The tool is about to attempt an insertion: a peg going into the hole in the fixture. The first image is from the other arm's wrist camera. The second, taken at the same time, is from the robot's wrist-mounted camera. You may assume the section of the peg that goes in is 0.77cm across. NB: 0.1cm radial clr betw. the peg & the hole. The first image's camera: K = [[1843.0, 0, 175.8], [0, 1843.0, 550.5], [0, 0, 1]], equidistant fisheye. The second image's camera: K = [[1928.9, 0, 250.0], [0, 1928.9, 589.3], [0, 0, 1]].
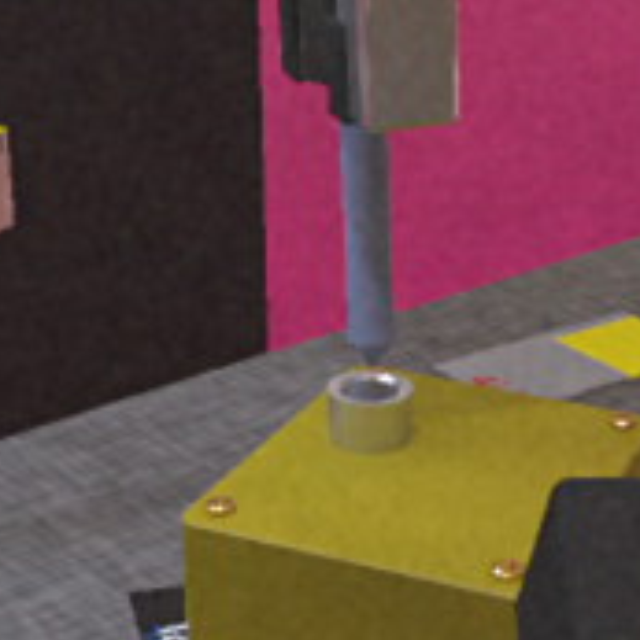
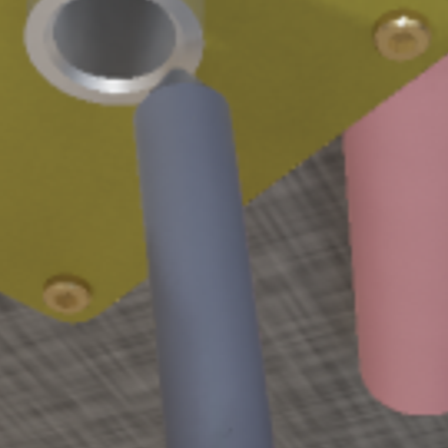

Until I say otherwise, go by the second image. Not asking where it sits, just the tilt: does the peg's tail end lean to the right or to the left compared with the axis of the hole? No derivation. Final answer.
right
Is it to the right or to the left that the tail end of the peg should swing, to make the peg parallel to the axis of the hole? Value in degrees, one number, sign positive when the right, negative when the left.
-6
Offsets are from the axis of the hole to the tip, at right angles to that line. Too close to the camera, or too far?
Too far.
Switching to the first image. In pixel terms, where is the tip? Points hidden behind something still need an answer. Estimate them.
x=372, y=366
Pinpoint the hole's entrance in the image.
x=370, y=387
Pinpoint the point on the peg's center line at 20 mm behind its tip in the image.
x=368, y=251
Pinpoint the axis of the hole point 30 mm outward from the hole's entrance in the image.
x=370, y=216
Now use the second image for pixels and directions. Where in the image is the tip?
x=177, y=74
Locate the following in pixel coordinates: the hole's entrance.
x=114, y=42
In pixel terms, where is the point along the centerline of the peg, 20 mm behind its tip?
x=199, y=272
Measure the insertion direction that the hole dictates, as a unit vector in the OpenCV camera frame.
[0.00, -0.88, 0.48]
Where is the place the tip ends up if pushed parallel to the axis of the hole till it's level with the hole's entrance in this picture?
x=177, y=60
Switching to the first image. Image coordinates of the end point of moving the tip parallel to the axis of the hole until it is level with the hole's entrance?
x=372, y=374
